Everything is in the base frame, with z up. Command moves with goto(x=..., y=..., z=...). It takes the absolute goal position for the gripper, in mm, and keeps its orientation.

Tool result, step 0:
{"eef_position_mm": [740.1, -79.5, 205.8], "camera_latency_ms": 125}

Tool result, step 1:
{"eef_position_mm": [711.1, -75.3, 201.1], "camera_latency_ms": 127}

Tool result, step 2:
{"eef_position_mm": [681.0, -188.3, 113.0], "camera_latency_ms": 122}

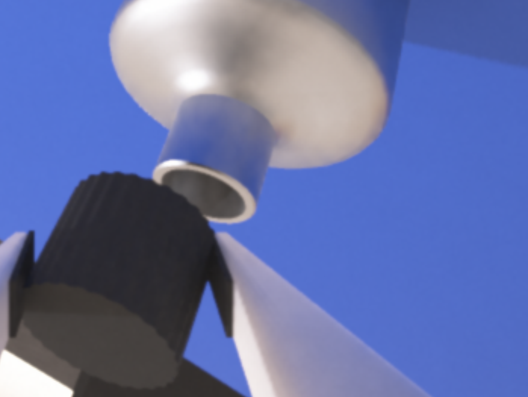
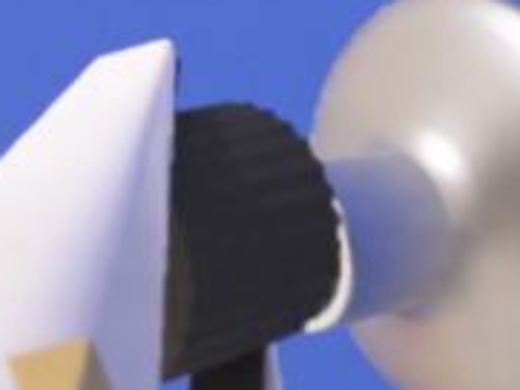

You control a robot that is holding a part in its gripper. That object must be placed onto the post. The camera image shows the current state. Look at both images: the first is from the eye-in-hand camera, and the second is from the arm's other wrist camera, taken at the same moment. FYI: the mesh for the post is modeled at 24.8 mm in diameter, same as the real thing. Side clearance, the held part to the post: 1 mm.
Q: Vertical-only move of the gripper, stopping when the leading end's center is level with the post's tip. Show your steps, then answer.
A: Now at [681.0, -188.3, 113.0]
Move by [0.0, 0.0, -15.8]
x: 681.0 + 0.0 = 681.0
y: -188.3 + 0.0 = -188.3
z: 113.0 - 15.8 = 97.2
Answer: goto(x=681.0, y=-188.3, z=97.2)

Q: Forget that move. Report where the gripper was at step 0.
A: [740.1, -79.5, 205.8]
